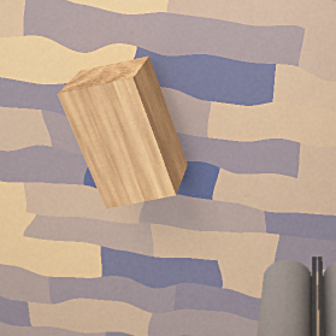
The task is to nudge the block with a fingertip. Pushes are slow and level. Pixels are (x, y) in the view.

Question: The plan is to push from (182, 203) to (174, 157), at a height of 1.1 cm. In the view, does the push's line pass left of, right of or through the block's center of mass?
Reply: Right of it

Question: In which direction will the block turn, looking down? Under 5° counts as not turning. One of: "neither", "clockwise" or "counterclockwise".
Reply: counterclockwise
